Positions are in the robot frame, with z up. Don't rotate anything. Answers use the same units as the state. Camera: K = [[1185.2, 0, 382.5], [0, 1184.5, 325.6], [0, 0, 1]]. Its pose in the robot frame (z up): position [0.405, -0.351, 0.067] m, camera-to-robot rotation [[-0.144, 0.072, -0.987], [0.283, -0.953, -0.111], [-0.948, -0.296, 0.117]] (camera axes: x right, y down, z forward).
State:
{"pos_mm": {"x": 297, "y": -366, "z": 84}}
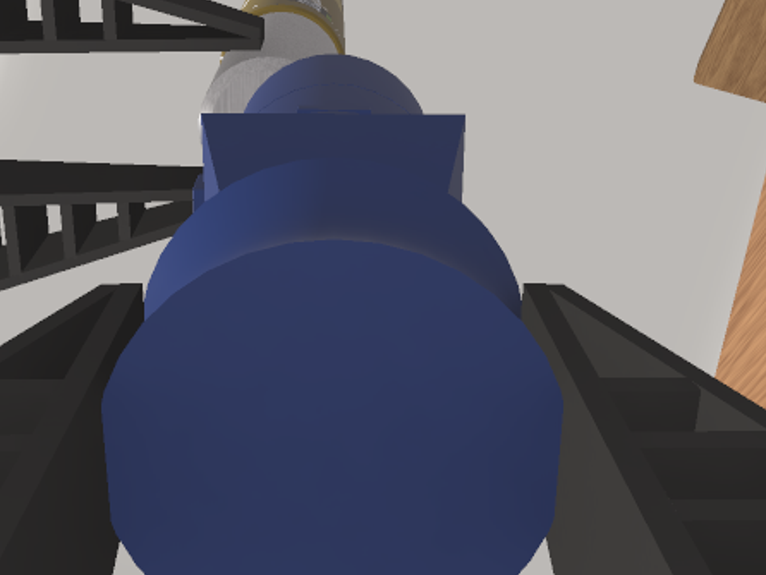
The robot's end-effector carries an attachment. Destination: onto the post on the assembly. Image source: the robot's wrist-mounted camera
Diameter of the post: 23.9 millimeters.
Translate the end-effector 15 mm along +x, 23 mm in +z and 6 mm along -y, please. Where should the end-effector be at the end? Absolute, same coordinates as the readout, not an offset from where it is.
{"x": 312, "y": -372, "z": 107}
